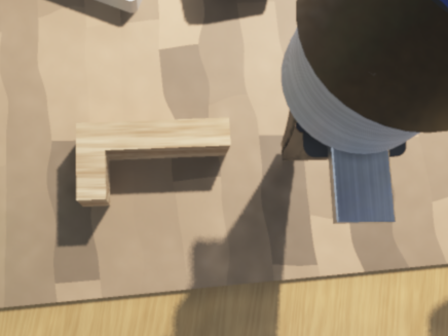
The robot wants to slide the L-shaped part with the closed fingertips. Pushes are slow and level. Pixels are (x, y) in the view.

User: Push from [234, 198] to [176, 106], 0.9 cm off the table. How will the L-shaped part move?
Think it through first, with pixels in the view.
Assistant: In the view, it goes mostly up.
The center of mass is at [139, 149].
The push's line passes right of the center of mass.
Pushing up, right of the center of mass, turns it counterclockwise.
Answer: It slides, and turns counterclockwise by about 40° (seen from above).
